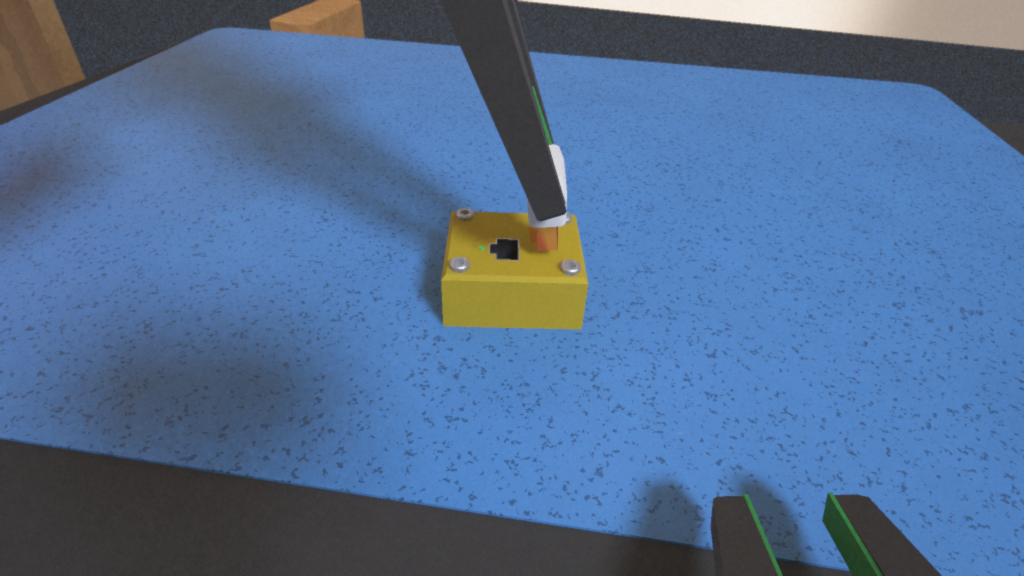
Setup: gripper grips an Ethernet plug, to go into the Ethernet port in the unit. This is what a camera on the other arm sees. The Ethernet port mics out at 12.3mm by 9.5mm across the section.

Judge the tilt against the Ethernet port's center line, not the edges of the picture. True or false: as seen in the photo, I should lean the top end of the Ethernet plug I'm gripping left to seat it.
False
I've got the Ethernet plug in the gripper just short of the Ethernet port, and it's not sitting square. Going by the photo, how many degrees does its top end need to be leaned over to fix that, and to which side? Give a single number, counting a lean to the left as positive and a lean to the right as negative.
-5°
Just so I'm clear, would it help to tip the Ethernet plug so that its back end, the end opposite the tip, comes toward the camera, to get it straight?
No
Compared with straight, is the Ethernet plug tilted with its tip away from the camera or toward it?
It's tilted with its tip away from the camera.
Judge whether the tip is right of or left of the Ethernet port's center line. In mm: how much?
Right, 13 mm
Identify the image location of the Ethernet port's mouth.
(507, 249)
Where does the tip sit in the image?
(546, 237)
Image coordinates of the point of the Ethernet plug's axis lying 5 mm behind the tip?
(546, 227)
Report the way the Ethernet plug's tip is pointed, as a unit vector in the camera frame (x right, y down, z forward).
[0.06, 0.57, 0.82]
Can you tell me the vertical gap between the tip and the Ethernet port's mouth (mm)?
5 mm
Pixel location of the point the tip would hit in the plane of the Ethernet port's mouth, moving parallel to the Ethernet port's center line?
(545, 251)
